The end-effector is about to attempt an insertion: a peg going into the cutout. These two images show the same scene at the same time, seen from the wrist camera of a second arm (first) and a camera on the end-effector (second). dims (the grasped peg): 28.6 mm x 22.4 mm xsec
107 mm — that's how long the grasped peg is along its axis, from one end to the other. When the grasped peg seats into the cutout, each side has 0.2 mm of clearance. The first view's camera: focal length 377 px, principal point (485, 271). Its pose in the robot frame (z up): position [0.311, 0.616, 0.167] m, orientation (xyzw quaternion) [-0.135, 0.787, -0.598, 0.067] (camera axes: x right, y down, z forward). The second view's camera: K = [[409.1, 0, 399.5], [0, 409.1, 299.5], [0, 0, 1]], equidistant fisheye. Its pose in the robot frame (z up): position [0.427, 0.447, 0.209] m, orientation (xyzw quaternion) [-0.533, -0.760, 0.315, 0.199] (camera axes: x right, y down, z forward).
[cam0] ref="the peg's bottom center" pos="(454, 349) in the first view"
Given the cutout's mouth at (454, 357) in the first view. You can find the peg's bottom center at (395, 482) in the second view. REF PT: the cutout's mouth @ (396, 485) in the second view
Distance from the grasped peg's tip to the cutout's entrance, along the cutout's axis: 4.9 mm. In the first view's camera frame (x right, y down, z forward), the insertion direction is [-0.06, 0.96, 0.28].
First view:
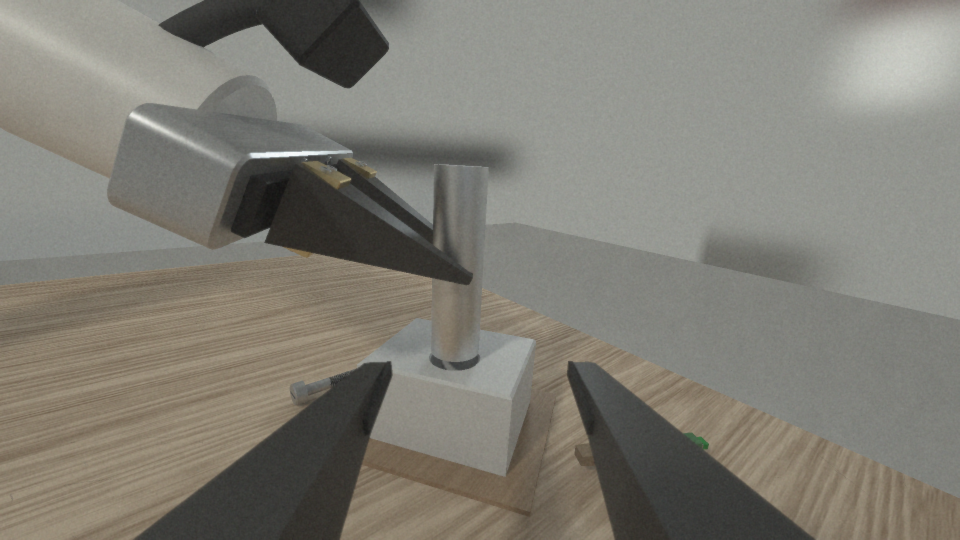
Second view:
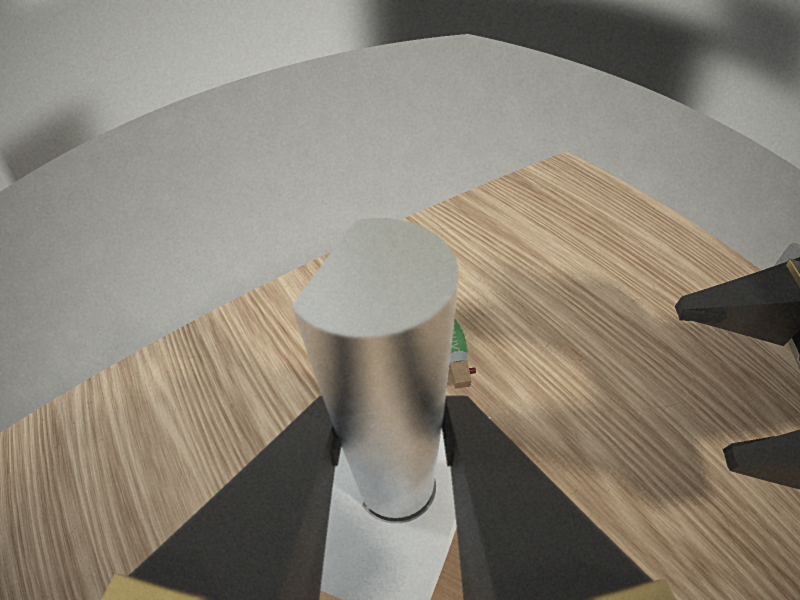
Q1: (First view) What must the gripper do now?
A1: It's lined up and straight, so guide it straight in.
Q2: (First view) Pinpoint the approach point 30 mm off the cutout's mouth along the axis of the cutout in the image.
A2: (456, 311)
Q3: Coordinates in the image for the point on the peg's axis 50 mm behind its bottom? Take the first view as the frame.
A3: (457, 269)
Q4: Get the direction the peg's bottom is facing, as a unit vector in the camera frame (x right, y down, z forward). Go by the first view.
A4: [-0.05, 0.96, 0.28]
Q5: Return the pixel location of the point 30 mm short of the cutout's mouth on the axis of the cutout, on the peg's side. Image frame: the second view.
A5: (392, 458)
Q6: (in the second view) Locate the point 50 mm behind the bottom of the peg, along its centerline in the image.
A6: (388, 425)
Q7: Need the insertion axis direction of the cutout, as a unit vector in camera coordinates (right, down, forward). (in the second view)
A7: [0.03, 0.69, 0.72]
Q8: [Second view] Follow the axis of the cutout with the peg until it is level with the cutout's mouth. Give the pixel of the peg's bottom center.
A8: (396, 485)
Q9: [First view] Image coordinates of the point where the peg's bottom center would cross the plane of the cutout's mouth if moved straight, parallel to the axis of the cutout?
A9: (454, 357)
